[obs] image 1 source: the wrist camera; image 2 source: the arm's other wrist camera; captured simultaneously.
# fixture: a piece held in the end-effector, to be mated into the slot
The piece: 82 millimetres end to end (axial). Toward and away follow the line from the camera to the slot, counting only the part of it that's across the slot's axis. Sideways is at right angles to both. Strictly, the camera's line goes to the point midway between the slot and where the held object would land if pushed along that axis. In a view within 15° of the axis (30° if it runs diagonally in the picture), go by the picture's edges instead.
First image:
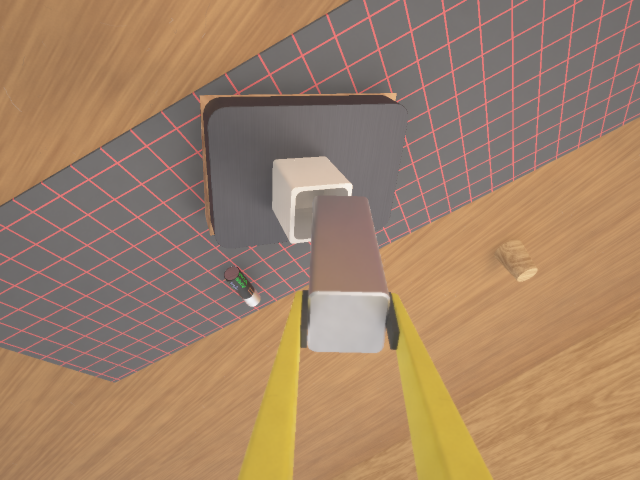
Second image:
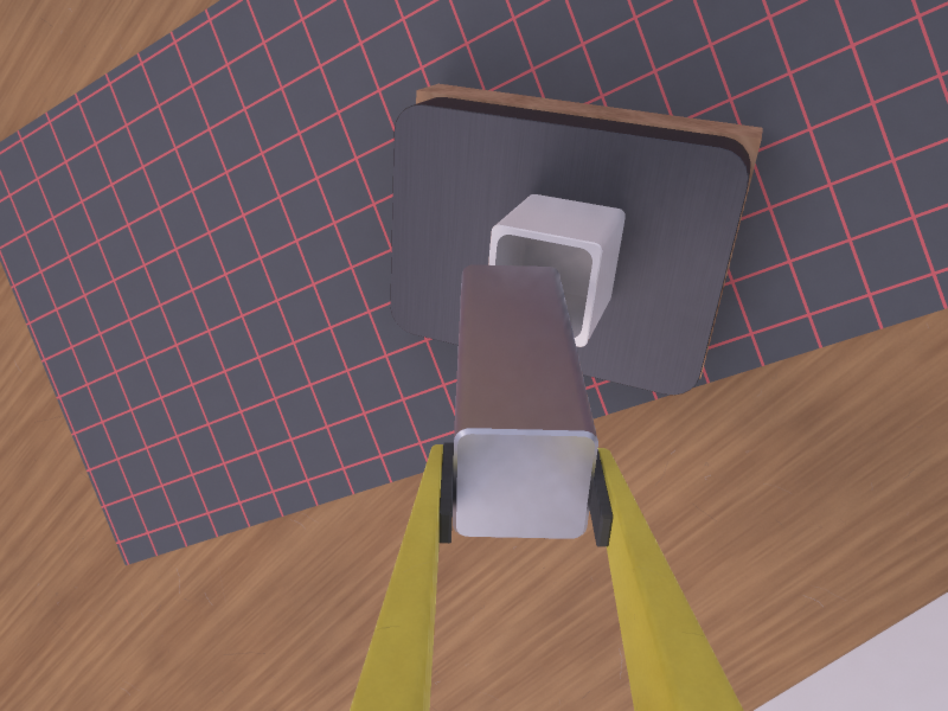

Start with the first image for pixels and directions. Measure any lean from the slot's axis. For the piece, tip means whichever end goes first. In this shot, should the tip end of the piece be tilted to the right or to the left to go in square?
It should be tilted to the left.
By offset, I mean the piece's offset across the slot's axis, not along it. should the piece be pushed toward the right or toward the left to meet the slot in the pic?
toward the left
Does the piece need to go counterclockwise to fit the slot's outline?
No
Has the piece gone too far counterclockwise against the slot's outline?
Yes
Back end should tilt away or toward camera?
away
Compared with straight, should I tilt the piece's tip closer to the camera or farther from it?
Closer to the camera.
